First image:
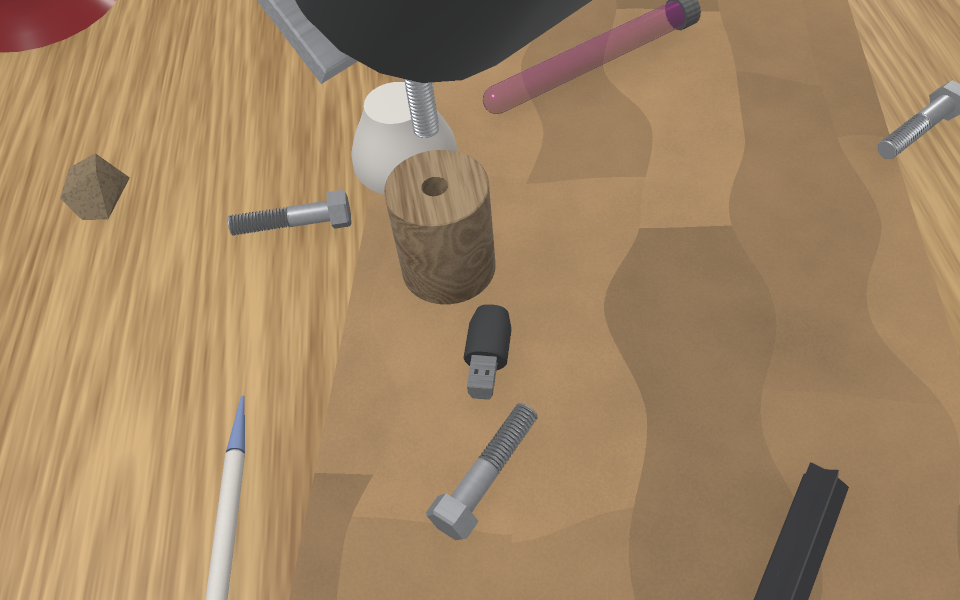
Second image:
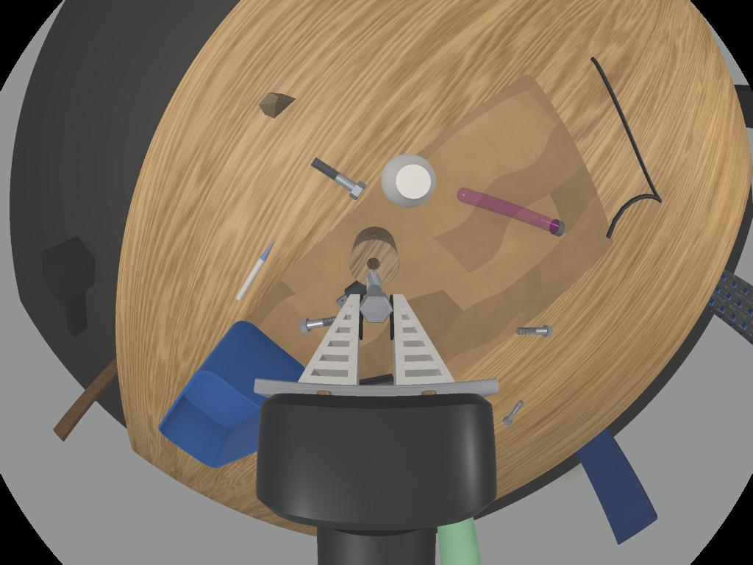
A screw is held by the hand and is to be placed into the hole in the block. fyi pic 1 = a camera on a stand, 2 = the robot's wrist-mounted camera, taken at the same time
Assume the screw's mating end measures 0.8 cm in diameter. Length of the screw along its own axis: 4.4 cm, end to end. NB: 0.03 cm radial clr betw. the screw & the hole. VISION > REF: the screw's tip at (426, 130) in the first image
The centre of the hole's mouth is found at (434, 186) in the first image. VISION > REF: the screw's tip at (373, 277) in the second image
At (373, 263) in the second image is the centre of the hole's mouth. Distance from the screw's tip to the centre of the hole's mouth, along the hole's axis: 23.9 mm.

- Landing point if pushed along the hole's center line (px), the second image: (373, 264)

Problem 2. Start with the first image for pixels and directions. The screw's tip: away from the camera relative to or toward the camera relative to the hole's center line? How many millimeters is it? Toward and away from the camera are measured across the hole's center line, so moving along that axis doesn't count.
Toward, 0.1 mm
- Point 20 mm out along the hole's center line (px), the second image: (373, 275)
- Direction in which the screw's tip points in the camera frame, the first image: [0.08, 0.66, 0.75]
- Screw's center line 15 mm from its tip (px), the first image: (419, 87)

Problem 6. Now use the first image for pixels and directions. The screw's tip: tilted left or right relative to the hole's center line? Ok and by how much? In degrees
Right, 0.4 deg

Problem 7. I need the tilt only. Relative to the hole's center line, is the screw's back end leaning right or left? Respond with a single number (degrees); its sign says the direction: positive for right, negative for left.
-0.4
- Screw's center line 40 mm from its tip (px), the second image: (375, 306)
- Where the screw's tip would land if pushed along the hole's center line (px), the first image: (435, 186)

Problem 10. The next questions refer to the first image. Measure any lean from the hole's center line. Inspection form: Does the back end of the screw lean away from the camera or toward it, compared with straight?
The back end leans 4.9° away from the camera.

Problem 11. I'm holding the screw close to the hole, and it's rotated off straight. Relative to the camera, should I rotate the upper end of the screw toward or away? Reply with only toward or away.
toward
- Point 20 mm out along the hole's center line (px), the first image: (427, 140)
